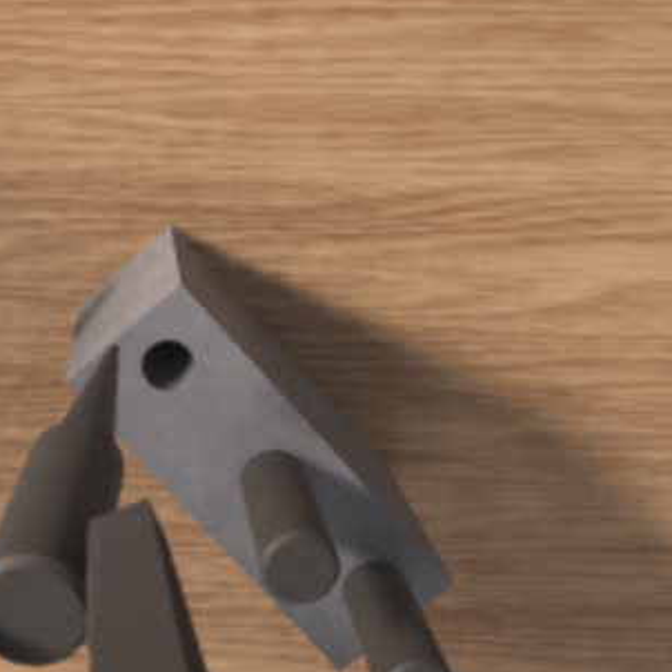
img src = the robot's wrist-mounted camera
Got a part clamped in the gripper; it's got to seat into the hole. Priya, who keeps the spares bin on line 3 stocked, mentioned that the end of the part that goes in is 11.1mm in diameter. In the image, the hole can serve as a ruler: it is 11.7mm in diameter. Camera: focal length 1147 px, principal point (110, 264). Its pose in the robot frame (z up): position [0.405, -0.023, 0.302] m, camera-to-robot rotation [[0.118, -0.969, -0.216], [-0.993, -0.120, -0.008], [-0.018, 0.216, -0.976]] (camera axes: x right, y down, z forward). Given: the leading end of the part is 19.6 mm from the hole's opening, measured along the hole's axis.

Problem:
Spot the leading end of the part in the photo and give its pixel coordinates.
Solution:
(114, 349)

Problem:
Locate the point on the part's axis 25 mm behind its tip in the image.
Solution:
(99, 394)

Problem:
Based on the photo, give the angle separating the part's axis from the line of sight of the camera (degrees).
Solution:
20

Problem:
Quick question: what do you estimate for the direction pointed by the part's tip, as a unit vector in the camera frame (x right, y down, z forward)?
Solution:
[0.11, -0.25, 0.96]

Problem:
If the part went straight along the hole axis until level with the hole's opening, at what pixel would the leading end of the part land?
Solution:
(115, 322)

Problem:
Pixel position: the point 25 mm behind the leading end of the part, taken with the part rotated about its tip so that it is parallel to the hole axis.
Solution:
(111, 390)

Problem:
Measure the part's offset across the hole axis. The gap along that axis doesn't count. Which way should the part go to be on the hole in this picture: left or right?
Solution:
right

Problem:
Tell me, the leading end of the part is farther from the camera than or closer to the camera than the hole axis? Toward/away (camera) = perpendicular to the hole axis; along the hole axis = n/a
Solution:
Closer

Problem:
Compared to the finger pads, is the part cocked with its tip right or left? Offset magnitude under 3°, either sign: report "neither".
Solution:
Right

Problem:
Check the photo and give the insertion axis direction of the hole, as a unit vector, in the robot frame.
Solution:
[0.00, 0.00, -1.00]

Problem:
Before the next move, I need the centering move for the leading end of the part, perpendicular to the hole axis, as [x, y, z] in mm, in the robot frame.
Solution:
[-8.1, -12.4, 0.0]

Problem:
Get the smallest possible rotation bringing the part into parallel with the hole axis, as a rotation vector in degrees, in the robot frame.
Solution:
[5, 3, 0]

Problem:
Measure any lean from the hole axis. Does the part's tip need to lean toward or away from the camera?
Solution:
It needs to lean away from the camera.

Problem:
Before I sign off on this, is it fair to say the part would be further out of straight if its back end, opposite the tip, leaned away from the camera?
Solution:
Yes

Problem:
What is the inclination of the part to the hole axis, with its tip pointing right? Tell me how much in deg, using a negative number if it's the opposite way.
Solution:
5

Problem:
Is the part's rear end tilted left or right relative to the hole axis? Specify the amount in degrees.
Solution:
5° left
